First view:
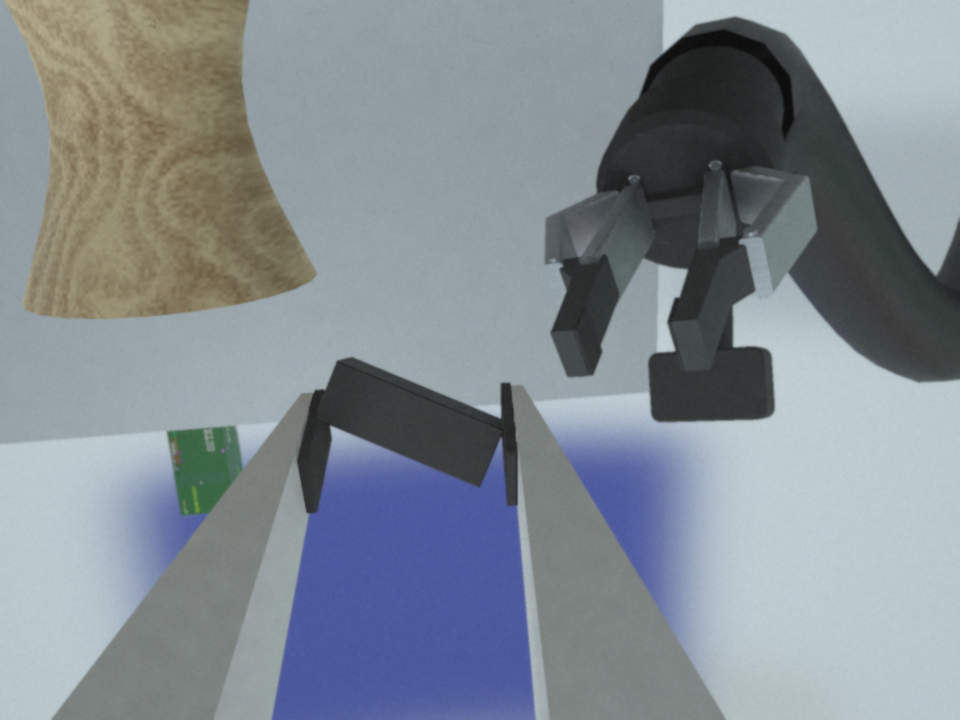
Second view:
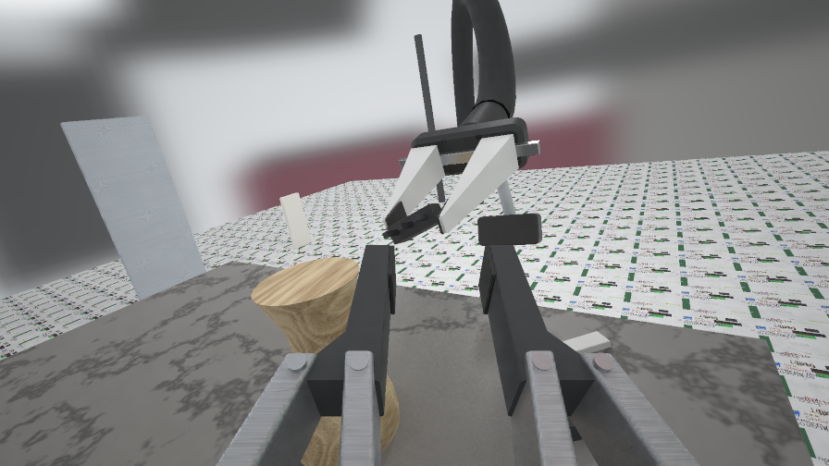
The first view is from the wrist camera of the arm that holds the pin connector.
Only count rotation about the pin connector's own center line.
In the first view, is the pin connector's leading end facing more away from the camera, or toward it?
away
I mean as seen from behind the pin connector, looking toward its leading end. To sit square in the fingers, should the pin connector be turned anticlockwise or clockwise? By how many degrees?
24.4 degrees anticlockwise
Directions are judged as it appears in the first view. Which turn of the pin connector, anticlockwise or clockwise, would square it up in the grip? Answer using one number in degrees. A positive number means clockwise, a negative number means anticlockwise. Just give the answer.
-24.4
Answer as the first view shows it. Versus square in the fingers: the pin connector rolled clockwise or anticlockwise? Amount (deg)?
24.4 degrees clockwise
